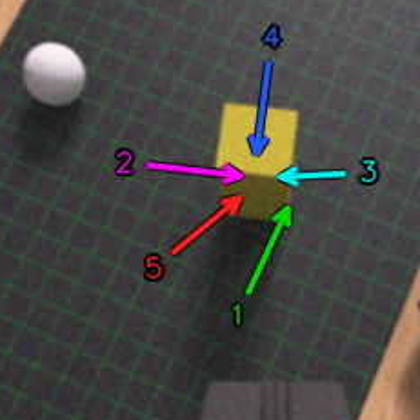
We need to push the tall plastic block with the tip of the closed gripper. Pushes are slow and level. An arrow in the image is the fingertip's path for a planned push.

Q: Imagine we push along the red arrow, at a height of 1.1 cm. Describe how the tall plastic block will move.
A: It slides along with almost no turn.
